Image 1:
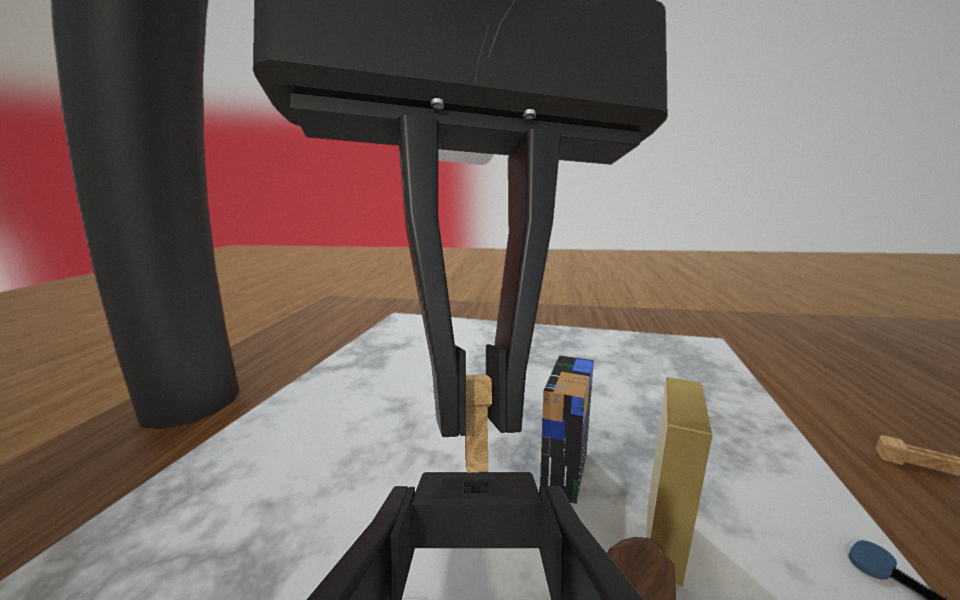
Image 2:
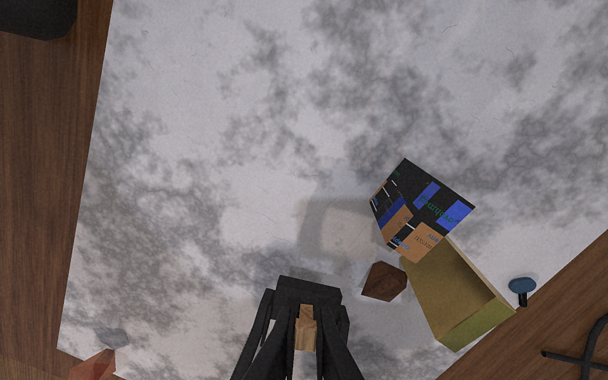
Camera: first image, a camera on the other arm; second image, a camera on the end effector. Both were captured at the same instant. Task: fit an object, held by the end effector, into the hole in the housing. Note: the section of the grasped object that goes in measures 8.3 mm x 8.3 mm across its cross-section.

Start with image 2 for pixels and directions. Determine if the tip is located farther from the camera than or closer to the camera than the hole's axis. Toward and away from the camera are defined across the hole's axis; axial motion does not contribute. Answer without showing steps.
closer
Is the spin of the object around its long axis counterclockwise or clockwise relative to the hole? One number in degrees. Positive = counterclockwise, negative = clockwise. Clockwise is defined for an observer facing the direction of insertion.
6
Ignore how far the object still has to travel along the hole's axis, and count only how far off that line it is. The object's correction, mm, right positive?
-1.0 mm
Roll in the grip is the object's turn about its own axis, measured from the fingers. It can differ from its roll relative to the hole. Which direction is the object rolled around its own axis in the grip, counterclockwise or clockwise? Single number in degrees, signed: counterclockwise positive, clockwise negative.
-6
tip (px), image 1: (476, 468)
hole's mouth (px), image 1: (475, 487)
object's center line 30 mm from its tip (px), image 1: (475, 389)
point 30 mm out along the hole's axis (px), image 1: (475, 406)
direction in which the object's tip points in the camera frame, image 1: [0.02, 0.99, -0.11]
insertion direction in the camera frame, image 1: [0.00, 1.00, -0.05]
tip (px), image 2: (306, 310)
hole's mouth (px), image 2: (304, 312)
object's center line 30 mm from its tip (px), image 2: (305, 334)
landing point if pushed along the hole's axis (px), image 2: (306, 306)
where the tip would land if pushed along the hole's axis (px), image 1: (476, 482)
